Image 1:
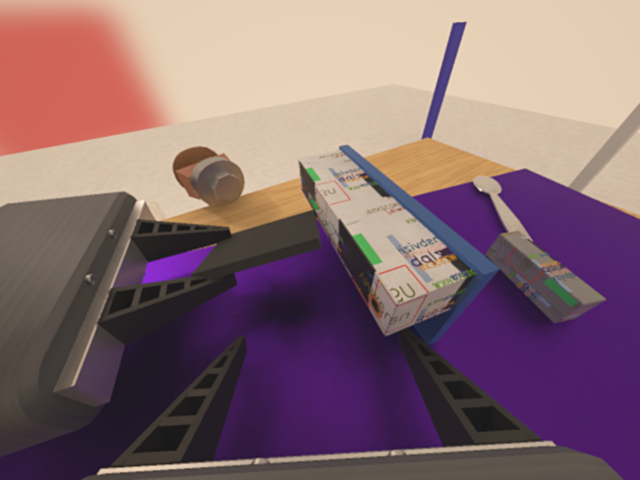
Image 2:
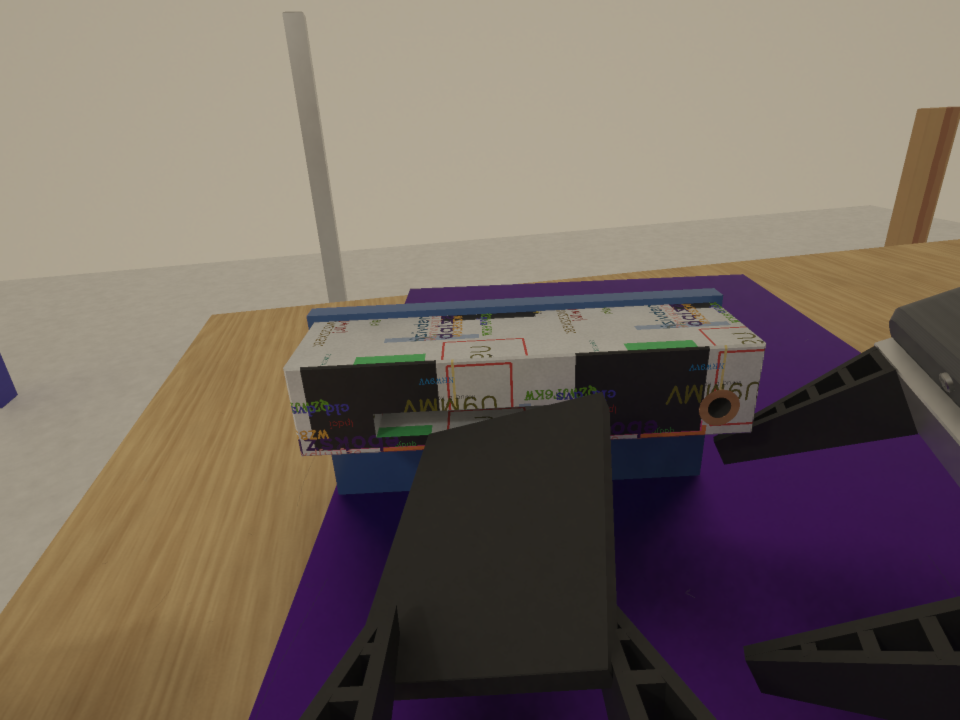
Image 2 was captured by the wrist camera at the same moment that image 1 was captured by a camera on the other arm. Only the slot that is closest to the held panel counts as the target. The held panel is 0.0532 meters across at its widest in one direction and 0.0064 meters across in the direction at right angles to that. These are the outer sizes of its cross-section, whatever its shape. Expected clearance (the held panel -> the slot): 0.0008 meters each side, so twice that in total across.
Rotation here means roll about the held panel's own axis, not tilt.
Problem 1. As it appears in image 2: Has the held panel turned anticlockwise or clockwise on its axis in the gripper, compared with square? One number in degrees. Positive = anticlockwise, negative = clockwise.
22
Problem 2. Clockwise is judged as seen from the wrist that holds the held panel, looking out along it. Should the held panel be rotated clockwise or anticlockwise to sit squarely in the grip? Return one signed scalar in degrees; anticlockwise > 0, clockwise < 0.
-22
